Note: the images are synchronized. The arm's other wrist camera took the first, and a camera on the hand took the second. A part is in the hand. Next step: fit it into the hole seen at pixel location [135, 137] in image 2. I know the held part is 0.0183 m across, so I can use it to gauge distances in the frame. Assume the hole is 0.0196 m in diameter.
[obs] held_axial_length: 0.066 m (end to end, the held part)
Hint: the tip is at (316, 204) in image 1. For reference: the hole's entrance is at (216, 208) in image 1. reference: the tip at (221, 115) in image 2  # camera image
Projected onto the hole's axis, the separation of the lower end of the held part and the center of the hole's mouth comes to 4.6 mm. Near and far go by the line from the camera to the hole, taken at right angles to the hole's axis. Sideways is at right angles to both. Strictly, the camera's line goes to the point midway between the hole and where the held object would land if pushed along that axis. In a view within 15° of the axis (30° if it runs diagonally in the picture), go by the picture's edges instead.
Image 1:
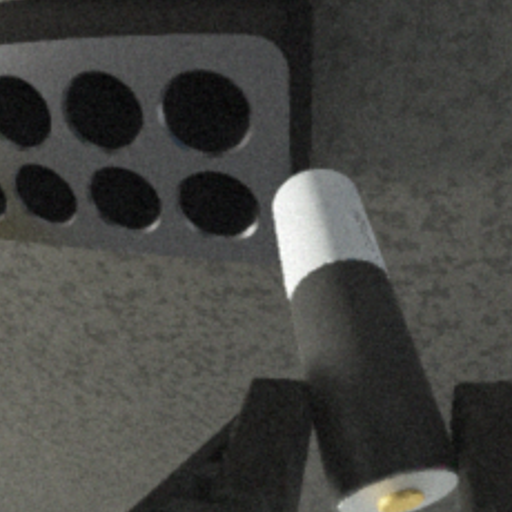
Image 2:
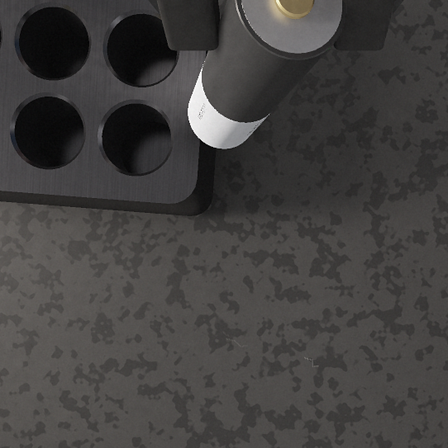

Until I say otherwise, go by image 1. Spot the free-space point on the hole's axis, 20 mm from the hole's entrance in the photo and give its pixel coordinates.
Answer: (193, 269)
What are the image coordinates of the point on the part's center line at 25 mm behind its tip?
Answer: (338, 287)
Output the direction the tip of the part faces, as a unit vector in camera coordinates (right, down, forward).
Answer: [-0.25, -0.64, 0.73]
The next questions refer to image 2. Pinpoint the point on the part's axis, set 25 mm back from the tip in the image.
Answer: (240, 84)
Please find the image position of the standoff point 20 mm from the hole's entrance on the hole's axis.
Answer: (114, 118)
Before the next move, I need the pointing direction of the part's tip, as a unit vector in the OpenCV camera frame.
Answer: [-0.27, -0.05, 0.96]
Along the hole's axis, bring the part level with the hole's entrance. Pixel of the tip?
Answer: (223, 119)
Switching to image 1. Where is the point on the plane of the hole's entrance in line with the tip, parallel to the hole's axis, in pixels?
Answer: (318, 191)
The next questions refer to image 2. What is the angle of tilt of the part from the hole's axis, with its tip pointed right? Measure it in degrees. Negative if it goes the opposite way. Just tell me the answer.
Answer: -15.4
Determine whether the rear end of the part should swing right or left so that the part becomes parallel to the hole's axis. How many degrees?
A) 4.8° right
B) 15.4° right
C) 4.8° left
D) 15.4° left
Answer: D
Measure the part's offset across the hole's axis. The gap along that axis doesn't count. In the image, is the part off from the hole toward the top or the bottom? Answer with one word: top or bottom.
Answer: top
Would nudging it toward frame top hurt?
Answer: Yes
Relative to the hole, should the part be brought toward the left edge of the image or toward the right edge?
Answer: It should be brought toward the left edge.
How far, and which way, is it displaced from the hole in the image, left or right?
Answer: 24.6 mm right
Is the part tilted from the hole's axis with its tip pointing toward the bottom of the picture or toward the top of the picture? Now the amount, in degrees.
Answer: 0.3° down
